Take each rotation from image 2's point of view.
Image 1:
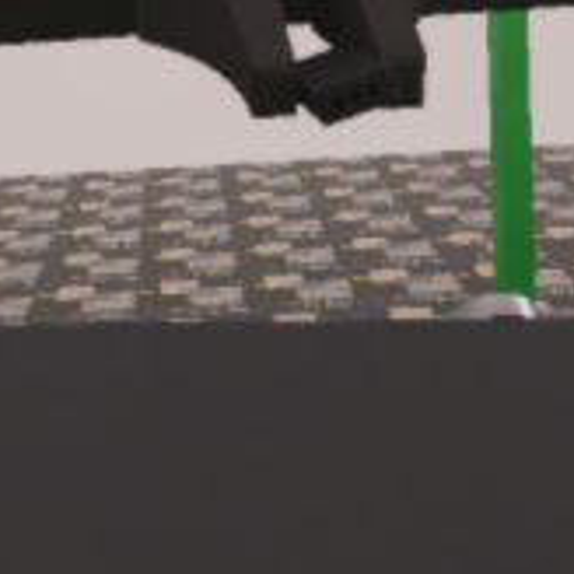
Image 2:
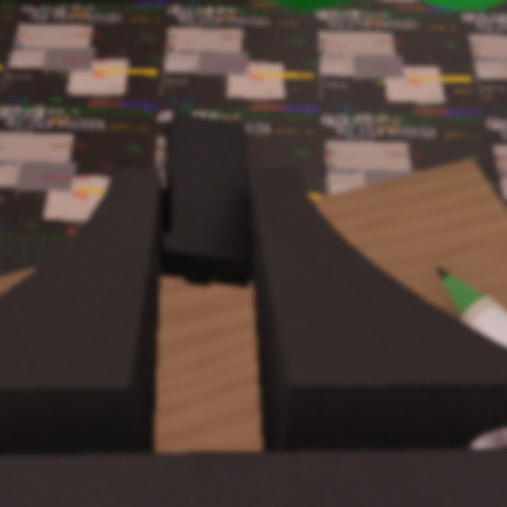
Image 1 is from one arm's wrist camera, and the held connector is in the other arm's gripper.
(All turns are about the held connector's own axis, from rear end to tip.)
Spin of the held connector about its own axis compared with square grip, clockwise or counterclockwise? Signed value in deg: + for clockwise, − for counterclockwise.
16
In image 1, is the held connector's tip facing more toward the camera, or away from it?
Toward
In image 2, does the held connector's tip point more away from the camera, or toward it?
Away
